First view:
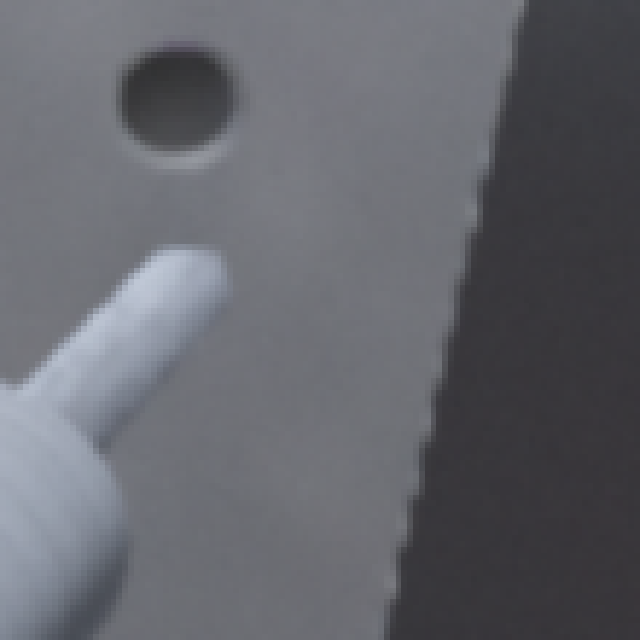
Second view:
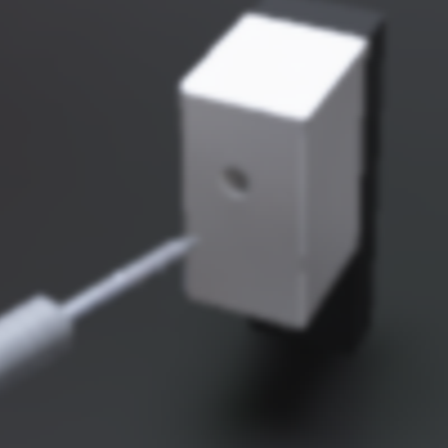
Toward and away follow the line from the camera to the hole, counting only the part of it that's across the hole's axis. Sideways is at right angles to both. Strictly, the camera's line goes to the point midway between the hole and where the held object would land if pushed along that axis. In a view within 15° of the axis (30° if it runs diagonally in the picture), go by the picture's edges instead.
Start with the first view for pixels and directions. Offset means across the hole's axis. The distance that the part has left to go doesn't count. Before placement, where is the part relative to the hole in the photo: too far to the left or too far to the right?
It's too far to the left.
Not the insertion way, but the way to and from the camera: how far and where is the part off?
1.8 mm too far from the camera
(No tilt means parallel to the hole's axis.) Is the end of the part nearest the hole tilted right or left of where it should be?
right
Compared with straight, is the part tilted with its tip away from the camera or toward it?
It's tilted with its tip away from the camera.
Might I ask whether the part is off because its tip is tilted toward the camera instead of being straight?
No
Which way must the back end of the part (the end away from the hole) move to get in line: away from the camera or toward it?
Away from the camera
